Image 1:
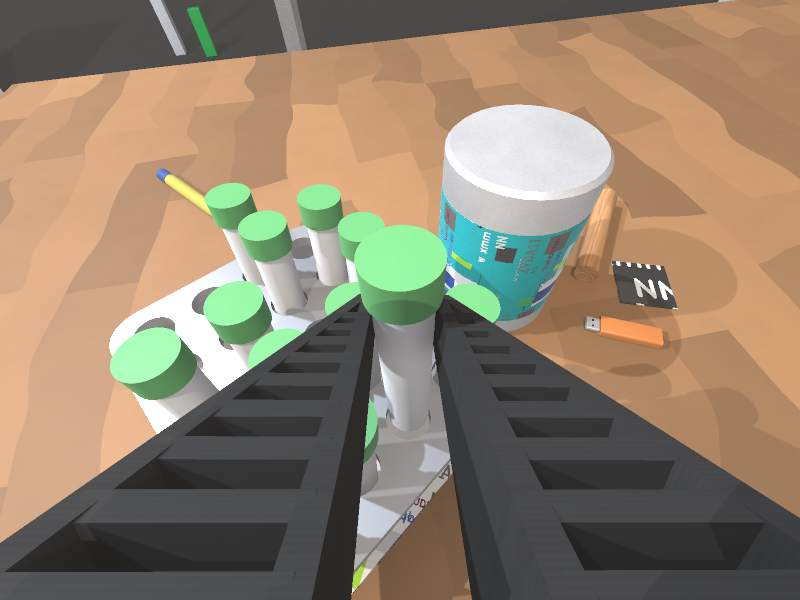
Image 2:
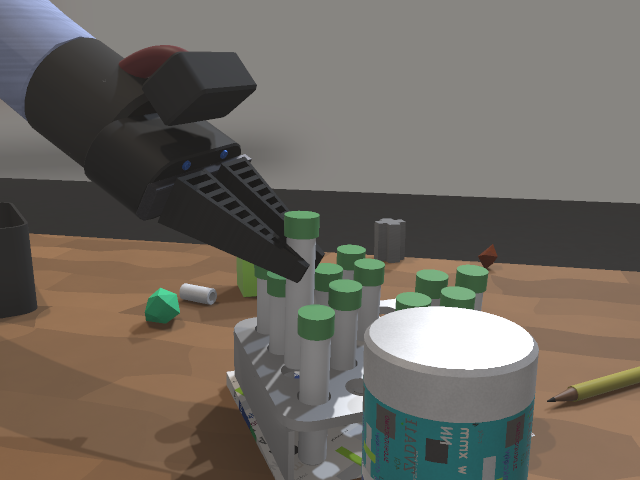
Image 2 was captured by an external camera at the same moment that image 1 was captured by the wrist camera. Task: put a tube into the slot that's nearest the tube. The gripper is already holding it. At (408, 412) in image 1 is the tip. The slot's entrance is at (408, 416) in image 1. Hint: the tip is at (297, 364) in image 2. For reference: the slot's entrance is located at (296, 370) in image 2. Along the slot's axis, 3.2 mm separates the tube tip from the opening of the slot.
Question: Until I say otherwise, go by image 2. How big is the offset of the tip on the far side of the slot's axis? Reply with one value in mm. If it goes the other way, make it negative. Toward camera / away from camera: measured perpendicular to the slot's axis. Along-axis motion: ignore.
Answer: -0.2
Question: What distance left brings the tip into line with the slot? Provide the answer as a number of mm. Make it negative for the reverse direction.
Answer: 0.4
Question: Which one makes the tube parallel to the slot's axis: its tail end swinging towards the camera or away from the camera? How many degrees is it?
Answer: towards, 3 deg
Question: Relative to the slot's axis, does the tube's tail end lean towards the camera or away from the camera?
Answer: away
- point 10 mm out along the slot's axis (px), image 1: (409, 406)
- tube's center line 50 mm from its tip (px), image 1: (405, 342)
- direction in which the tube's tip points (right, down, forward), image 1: [0.04, 0.61, 0.79]
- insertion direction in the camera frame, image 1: [-0.02, 0.63, 0.78]
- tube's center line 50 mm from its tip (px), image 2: (300, 274)
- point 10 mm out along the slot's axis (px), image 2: (297, 353)
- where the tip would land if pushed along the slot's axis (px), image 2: (297, 370)
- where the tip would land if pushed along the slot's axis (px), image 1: (408, 415)
